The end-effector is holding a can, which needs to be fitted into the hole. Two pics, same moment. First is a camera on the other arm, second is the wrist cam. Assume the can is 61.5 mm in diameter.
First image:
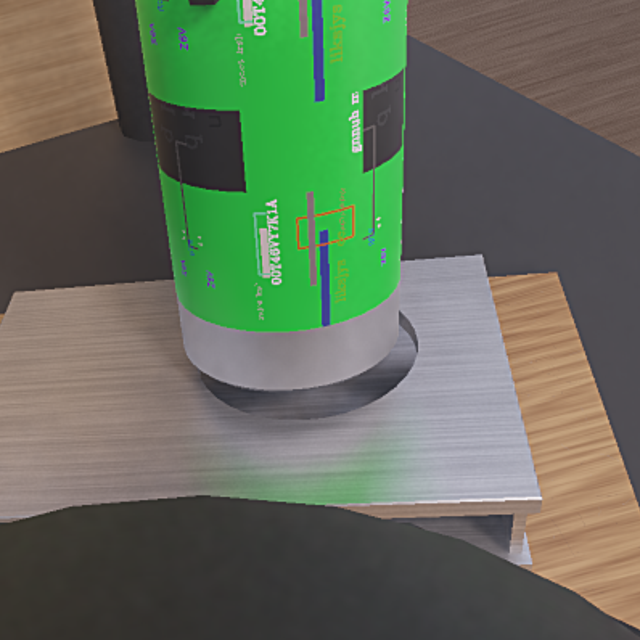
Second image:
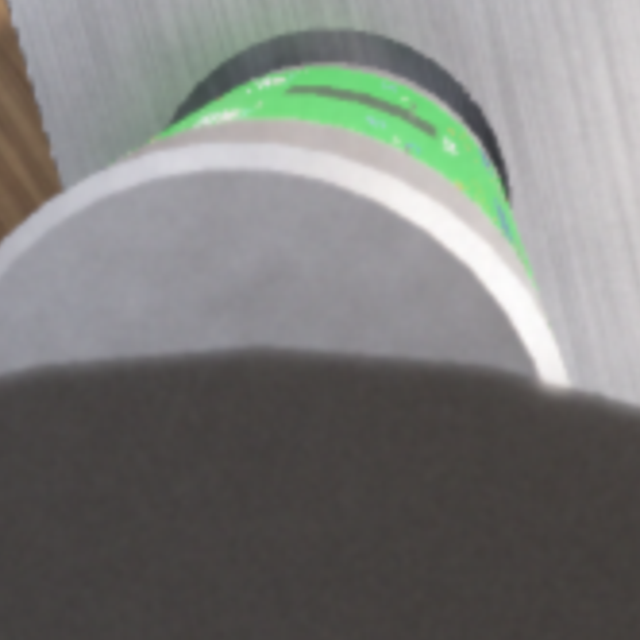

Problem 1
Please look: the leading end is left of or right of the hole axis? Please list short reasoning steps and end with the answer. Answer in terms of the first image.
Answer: Leading end at (290, 337), hole at (305, 348)
Gap along the axis ≈ 3.4 mm
Pushed straight in, it lands at (291, 347)
Its miss has a component of 14.2 px left
Scale that way ≈ 3.46 px/mm
Offset = 14.2 / 3.46 = 4.1 mm
So: left

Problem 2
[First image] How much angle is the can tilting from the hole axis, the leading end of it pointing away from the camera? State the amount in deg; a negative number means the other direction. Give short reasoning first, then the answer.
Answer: Leading end at (290, 337)
50 mm back along its center line: (280, 166)
If it were straight, that would be at (273, 175)
The difference has a component of 8.8 px farther from the camera
At about 1.77 px/mm, that's 8.8 / 1.77 = 5.0 mm
Its tail end leans asin(5.0 / 50) = 6° that way, so its leading end points closer to the camera
So: -6
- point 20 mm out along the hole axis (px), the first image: (300, 289)
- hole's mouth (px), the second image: (328, 214)
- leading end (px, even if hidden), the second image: (329, 242)
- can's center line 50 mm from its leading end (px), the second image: (307, 303)
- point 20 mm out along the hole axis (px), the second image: (333, 234)
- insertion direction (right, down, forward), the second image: [0.00, -0.21, 0.98]
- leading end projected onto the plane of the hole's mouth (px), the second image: (329, 239)

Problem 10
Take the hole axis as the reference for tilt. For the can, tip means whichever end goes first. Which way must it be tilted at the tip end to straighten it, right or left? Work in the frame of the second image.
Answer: left
